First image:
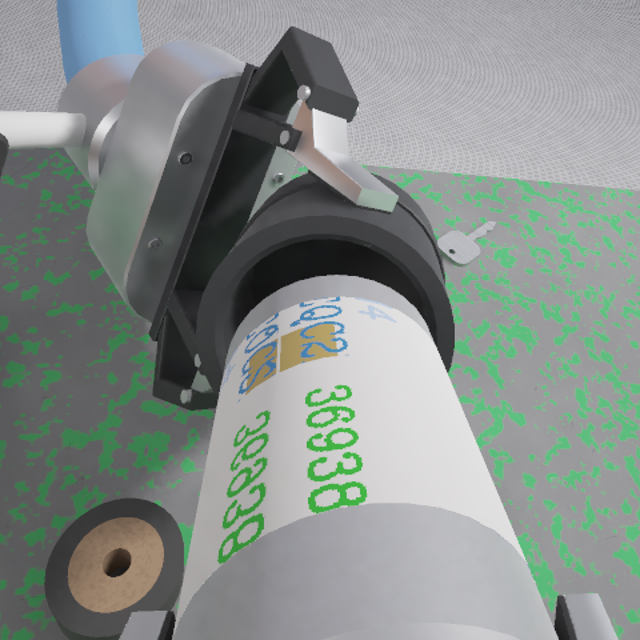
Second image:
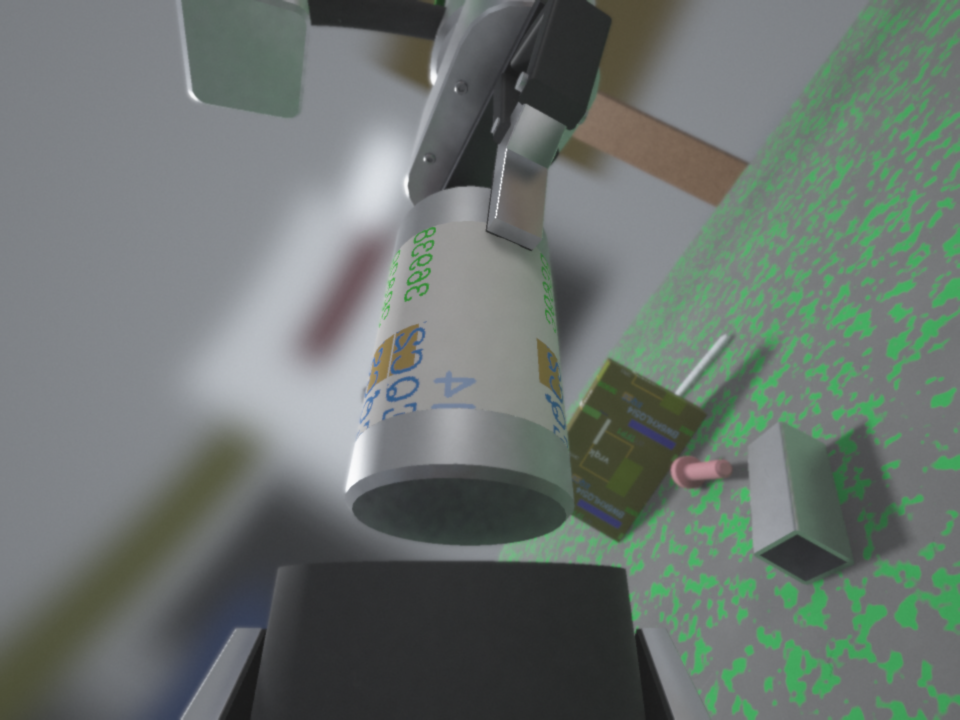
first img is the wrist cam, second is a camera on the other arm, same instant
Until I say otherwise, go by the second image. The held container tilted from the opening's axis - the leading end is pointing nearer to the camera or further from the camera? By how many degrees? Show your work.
Leading end at [459, 518]
50 mm back along its center line: [467, 348]
If it were straight, that would be at [463, 333]
The difference has a component of 13.2 px further from the camera
At about 1.7 px/mm, that's 13.2 / 1.7 = 7.8 mm
Its rear end leans asin(7.8 / 50) = 9° that way, so its leading end points nearer to the camera
=> nearer, 9°

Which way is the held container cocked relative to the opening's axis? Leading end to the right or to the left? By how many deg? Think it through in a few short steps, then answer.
Leading end at [459, 518]
50 mm back along its center line: [467, 348]
If it were straight, that would be at [463, 333]
The difference has a component of 4.8 px to the right
At about 3.45 px/mm, that's 4.8 / 3.45 = 1.4 mm
Its rear end leans asin(1.4 / 50) = 2° that way, so its leading end points to the left
=> left, 2°

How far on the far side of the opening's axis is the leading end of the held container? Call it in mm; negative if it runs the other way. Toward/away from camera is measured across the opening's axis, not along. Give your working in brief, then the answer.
The second image: leading end at [459, 518], opening at [455, 571]
The first image: leading end at [332, 366], opening at [326, 340]
Let g be the gap along the axis, d the offset away from the second image's camera, and s the offset to the right in the second image
s ≈ 0.7 mm
In the second image it looks 11.3 mm out along the axis: 1.0 g - 0.04 d = 11.3
In the first image it looks 2.8 mm across the axis (right is positive): 0.99 d - 0.17 s = 2.8
Solving: g = 11.4 mm, d = 2.9 mm
=> +2.9
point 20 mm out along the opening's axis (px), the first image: [319, 376]
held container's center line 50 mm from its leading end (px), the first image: [349, 515]
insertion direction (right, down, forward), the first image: [-0.03, -0.26, 0.97]
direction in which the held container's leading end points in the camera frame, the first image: [-0.16, -0.34, 0.93]
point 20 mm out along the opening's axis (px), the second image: [457, 478]
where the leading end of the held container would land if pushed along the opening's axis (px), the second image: [458, 572]
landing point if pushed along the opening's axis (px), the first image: [335, 346]

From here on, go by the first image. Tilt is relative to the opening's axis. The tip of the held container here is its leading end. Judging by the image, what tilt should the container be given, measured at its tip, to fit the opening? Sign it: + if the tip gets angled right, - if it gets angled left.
8°

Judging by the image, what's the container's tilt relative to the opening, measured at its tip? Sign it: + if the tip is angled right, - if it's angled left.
-8°
